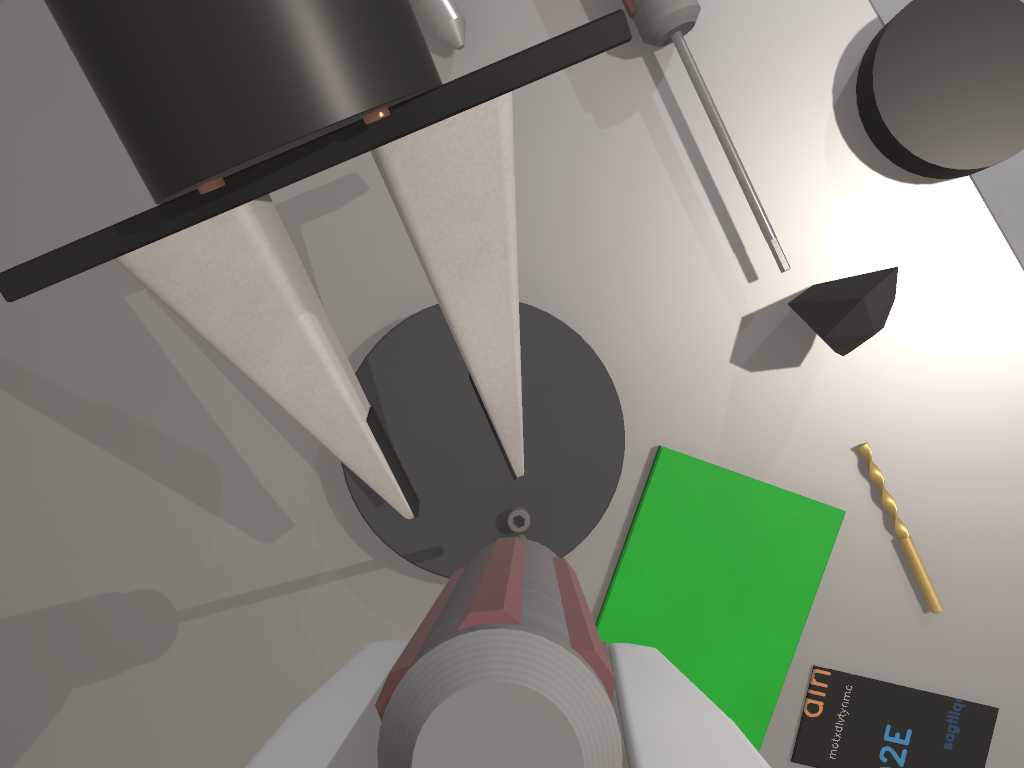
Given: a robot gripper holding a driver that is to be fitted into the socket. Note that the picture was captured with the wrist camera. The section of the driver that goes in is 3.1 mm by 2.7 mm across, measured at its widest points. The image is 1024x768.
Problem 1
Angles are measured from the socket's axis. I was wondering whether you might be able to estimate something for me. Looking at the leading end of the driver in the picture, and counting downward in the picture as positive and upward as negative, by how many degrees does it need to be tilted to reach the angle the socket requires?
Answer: -6°
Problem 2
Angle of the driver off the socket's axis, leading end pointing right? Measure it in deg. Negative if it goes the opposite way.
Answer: 1
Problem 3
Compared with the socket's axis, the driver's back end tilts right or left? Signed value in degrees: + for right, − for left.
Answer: -1
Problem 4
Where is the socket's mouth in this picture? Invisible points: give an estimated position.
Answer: (518, 521)
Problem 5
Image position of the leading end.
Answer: (521, 540)
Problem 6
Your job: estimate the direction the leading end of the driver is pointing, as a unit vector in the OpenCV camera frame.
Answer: [0.02, 0.09, 1.00]
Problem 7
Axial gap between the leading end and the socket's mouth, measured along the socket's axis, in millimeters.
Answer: Hard to tell from nearly end-on: probably 7 to 31 mm. A side view would settle it.
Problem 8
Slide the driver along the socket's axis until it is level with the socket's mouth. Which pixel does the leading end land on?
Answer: (521, 522)
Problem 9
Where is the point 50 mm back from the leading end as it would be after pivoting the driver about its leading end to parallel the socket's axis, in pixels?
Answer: (522, 596)
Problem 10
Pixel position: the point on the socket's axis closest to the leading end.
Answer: (518, 539)
